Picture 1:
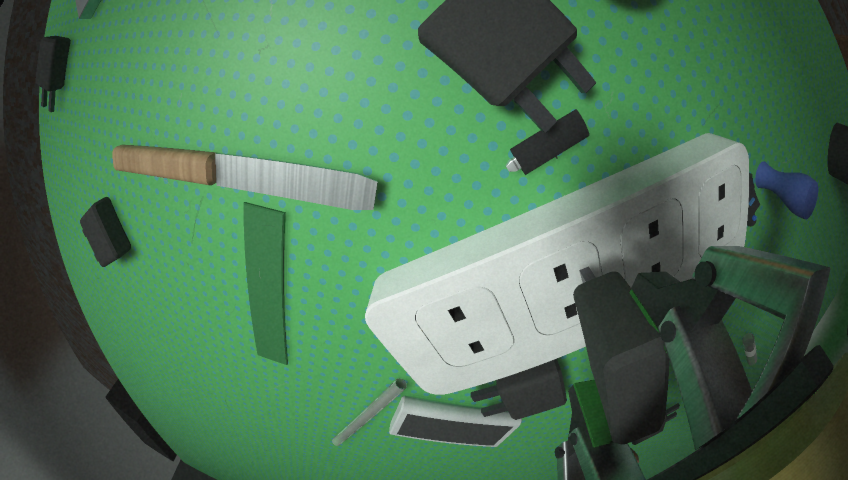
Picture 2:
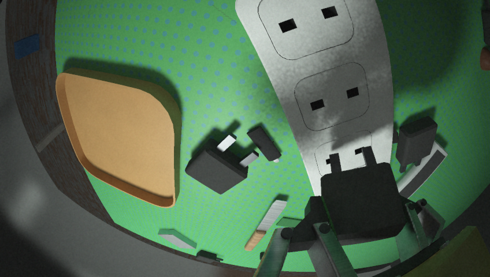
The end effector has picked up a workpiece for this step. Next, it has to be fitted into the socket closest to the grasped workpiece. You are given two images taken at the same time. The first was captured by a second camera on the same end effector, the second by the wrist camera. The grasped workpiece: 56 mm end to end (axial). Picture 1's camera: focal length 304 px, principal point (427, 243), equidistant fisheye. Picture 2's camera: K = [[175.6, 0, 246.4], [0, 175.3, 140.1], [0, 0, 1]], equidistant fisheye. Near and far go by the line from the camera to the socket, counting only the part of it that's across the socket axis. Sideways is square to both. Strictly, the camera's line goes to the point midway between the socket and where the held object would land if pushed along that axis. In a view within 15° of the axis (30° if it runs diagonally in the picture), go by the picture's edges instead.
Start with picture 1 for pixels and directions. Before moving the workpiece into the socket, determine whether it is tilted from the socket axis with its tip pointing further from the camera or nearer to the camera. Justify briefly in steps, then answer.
If it were straight, the workpiece would be seen about 47° from end-on
It's seen about 36° from end-on
Its rear end leans 47 - 36 = 11° nearer to the camera, so its tip points further from the camera
So: Further
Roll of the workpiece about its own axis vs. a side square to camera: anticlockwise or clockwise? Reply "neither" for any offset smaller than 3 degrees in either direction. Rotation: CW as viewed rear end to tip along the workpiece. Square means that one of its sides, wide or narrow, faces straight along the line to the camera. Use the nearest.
Clockwise
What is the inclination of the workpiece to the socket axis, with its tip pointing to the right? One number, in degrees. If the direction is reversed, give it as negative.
+3
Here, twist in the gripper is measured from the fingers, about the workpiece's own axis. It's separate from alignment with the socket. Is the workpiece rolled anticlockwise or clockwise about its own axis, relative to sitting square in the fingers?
Anticlockwise
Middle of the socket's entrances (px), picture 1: (566, 293)
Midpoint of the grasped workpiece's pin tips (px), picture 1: (591, 297)
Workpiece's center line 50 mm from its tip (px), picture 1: (635, 389)
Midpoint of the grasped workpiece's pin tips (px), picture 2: (350, 151)
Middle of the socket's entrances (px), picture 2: (345, 155)
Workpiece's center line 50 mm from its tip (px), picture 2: (363, 228)
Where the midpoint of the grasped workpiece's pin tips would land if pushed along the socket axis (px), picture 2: (347, 145)
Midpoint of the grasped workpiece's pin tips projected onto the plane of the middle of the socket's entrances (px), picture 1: (585, 288)
